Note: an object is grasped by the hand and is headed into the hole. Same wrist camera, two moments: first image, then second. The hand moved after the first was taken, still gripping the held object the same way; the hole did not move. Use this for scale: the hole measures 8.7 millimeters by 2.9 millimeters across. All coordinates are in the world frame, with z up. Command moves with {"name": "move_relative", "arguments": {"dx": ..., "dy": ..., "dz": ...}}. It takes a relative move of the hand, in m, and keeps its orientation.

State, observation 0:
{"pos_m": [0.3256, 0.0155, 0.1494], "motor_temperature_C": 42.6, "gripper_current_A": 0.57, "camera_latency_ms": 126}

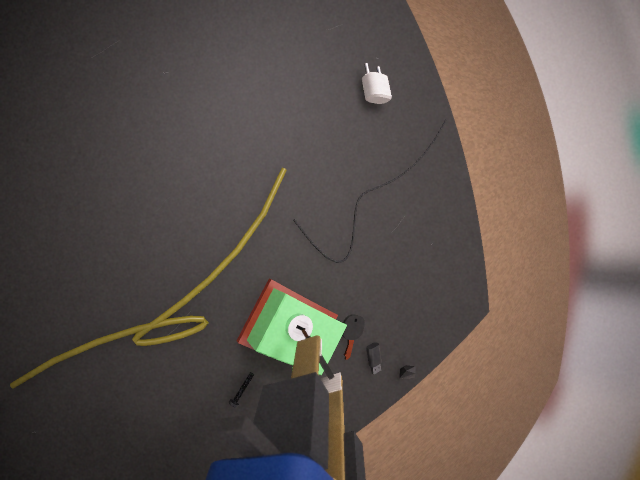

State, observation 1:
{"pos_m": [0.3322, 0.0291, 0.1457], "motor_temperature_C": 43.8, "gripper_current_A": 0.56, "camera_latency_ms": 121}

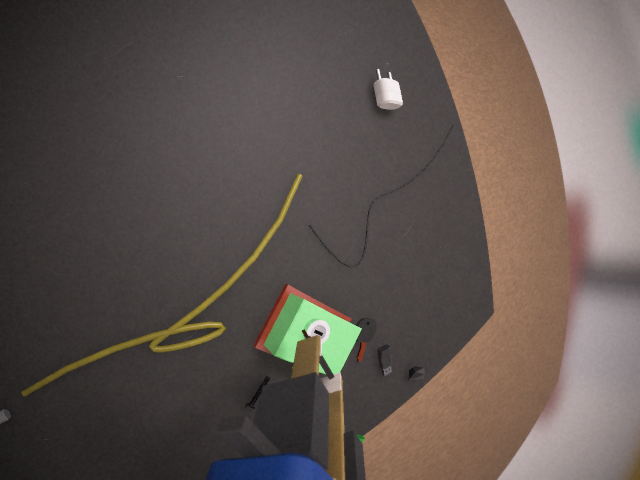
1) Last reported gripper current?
0.56 A
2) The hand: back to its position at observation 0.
{"name": "move_relative", "arguments": {"dx": -0.0066, "dy": -0.0136, "dz": 0.0037}}
